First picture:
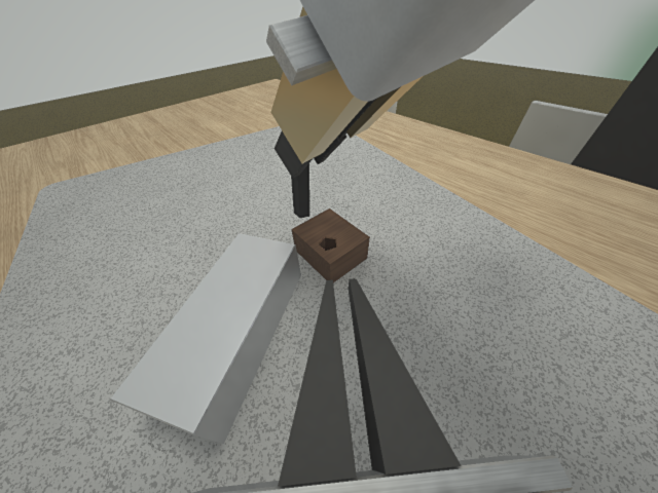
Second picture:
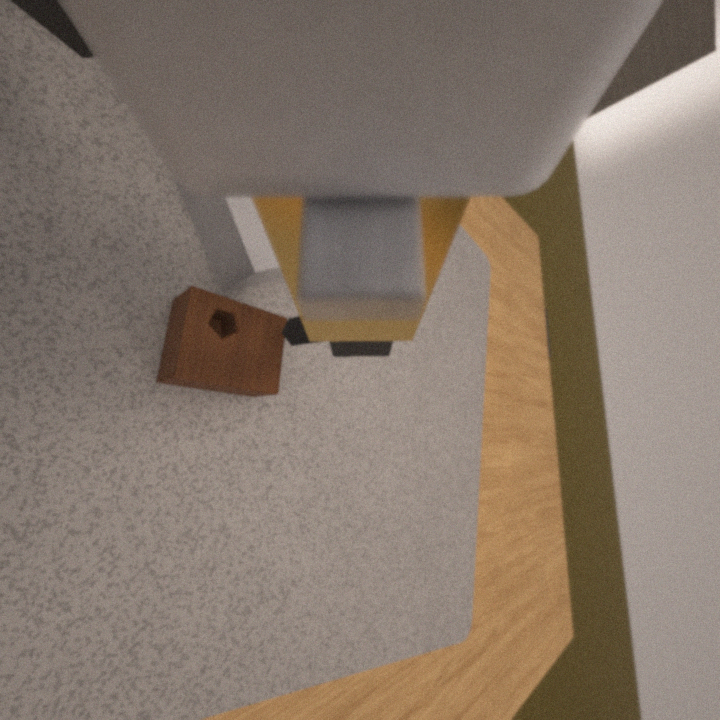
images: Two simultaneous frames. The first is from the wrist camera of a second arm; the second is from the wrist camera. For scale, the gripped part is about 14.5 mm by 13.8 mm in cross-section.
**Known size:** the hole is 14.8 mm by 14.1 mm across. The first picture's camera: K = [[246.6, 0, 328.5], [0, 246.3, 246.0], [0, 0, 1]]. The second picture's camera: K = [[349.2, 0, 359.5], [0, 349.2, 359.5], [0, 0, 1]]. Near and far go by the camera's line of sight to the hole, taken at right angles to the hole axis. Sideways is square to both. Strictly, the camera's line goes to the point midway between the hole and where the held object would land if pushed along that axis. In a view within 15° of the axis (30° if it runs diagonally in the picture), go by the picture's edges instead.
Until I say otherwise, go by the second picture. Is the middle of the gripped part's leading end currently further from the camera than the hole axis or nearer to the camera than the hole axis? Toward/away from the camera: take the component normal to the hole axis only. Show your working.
The second picture: leading end at (293, 332), hole at (224, 322)
The first picture: leading end at (302, 213), hole at (328, 243)
Let g be the gap along the axis, d the offset away from the second picture's camera, and s the offset downward in the second picture
s ≈ 16.7 mm
In the second picture it looks 28.2 mm out along the axis: 0.45 g + 0.89 d - 0.09 s = 28.2
In the first picture it looks 26.2 mm out along the axis: 0.69 g + 0.22 d + 0.69 s = 26.2
Solving: g = 12.7 mm, d = 27.0 mm
=> further

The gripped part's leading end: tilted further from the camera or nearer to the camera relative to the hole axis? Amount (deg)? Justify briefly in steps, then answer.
Leading end at (293, 332)
10 mm back along its center line: (303, 330)
If it were straight, that would be at (304, 328)
The difference has a component of 0.9 px nearer to the camera
At about 1.56 px/mm, that's 0.9 / 1.56 = 0.6 mm
Its rear end leans asin(0.6 / 10) = 3° that way, so its leading end points further from the camera
=> 3° further
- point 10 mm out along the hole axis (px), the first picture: (327, 234)
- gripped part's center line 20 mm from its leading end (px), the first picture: (301, 193)
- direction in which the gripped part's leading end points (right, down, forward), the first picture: [-0.04, 0.72, 0.70]
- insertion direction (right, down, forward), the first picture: [0.03, 0.68, 0.73]
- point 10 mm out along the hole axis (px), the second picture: (233, 318)
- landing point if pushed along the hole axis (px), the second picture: (279, 336)
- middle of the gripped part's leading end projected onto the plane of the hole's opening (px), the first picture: (304, 224)
